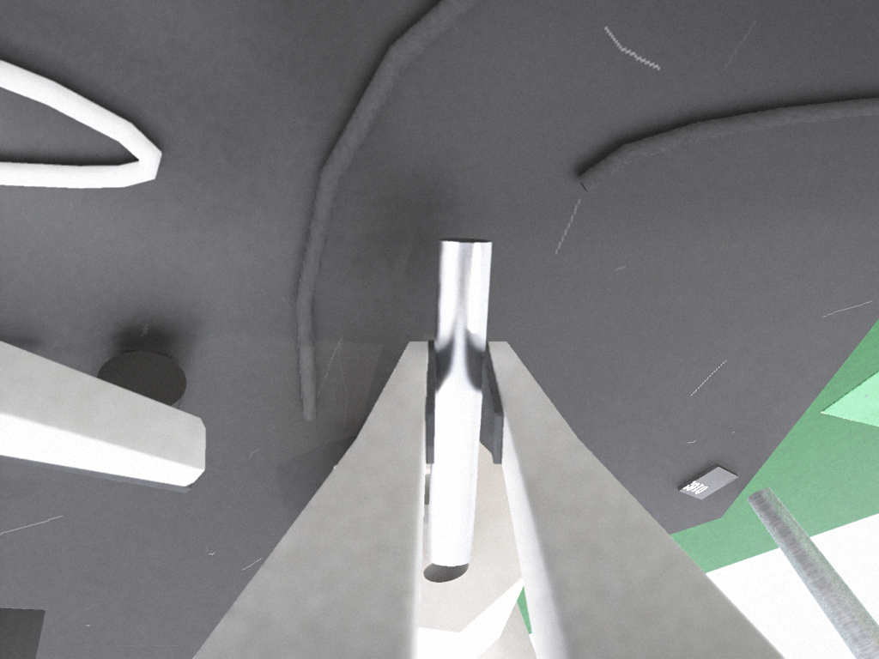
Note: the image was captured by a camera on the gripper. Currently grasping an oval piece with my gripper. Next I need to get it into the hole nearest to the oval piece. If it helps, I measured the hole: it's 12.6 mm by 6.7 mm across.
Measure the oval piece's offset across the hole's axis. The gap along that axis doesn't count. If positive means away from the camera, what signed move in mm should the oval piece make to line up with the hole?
-1.3 mm

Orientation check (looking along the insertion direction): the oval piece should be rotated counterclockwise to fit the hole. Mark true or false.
True

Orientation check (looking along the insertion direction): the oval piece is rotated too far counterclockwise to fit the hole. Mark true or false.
False

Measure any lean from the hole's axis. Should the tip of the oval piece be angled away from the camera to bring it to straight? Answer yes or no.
yes

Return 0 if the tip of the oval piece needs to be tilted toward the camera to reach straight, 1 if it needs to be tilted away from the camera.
1

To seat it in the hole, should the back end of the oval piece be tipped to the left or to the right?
right

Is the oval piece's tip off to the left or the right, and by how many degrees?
The right, 6°
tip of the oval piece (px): (449, 557)
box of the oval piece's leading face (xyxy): [427, 550, 471, 565]
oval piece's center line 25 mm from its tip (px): (453, 475)
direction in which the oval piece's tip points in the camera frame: [-0.03, 0.95, 0.32]
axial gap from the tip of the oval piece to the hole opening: 3.9 mm
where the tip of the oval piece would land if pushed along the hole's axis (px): (448, 563)
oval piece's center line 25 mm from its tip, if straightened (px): (457, 513)
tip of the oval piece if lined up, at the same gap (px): (447, 562)
